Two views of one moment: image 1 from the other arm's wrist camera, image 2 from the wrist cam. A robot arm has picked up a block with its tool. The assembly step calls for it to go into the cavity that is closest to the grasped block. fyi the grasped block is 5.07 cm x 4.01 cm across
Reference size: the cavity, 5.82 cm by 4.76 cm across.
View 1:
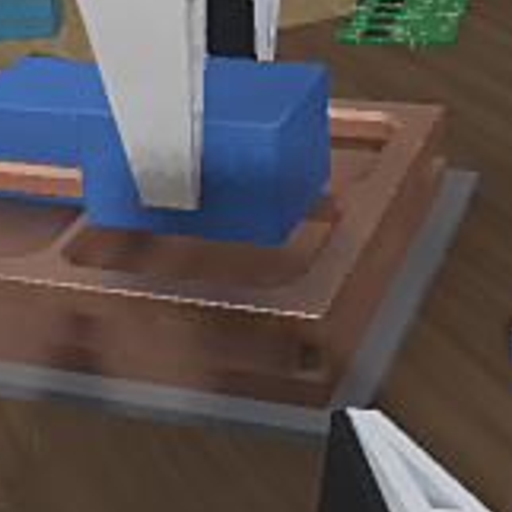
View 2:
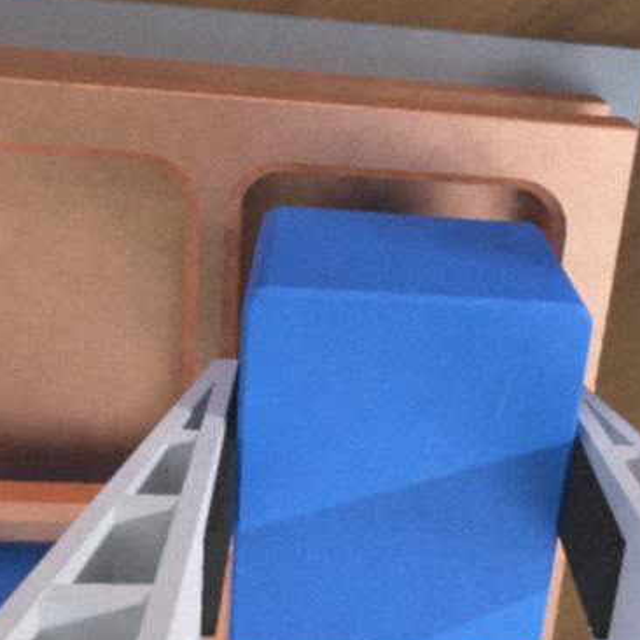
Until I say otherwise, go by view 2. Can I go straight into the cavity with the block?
Yes. It's lined up and straight, so guide it straight in.

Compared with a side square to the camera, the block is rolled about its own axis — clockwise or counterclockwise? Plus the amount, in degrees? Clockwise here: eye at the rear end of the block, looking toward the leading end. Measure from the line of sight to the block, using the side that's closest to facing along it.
10.8 degrees clockwise
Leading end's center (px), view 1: (210, 199)
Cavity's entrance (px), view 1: (206, 228)
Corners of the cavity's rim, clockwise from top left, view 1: (138, 178), (346, 197), (288, 287), (59, 259)
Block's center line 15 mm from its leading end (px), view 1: (206, 143)
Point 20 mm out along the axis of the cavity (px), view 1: (200, 154)
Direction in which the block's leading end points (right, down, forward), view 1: [0.07, 0.91, 0.42]
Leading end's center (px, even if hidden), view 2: (390, 374)
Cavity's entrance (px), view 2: (386, 360)
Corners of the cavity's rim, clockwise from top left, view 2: (240, 172), (559, 194), (511, 521), (226, 514)
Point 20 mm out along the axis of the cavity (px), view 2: (394, 427)
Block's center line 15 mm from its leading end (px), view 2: (396, 427)
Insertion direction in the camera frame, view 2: [-0.11, -0.32, 0.94]
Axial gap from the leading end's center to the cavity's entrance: 8.0 mm
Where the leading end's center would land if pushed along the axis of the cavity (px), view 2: (387, 350)
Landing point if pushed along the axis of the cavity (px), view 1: (213, 228)

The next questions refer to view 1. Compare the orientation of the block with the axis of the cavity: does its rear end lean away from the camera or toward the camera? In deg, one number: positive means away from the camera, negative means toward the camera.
+0.1
